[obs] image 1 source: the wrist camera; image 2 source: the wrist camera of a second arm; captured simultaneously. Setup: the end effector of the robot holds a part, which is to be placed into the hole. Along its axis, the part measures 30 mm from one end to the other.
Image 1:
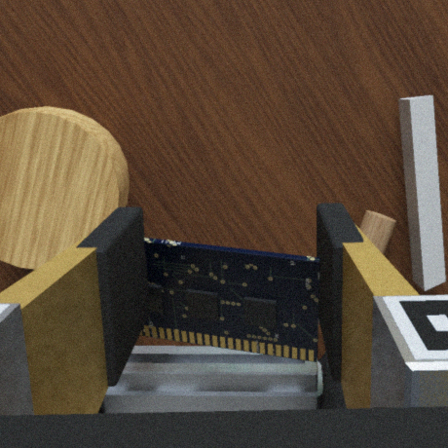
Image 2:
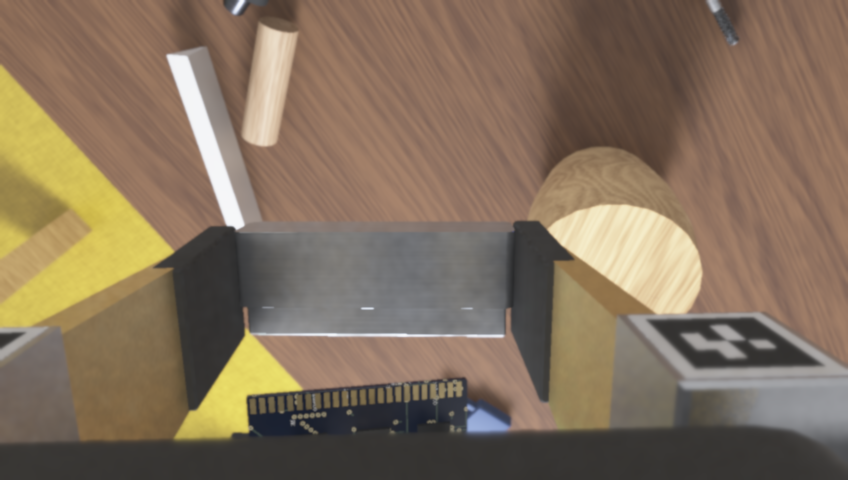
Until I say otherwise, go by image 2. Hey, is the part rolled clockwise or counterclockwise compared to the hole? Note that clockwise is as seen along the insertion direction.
clockwise
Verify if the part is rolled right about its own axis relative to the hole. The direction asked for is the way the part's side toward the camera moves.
yes
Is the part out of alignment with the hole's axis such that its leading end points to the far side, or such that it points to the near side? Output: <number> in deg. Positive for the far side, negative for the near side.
0
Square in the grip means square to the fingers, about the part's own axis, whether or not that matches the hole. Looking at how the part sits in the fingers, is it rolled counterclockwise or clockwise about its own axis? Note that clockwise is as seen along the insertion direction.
clockwise
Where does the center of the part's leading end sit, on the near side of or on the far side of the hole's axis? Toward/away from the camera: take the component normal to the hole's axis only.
near side
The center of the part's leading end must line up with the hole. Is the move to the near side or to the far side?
far side
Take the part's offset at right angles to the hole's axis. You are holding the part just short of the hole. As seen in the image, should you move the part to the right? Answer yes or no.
Yes
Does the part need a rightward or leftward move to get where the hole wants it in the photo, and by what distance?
Rightward, 4.8 mm
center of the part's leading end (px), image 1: (219, 345)
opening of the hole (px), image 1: (209, 358)
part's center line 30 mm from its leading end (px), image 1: (210, 247)
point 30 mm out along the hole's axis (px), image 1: (201, 269)
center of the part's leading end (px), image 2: (359, 386)
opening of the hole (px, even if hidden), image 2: (378, 328)
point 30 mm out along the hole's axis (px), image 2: (381, 446)
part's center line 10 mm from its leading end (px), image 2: (360, 427)
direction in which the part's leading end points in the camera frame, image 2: [-0.02, -0.98, -0.20]
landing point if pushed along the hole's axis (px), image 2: (357, 338)
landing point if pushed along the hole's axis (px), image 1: (221, 377)
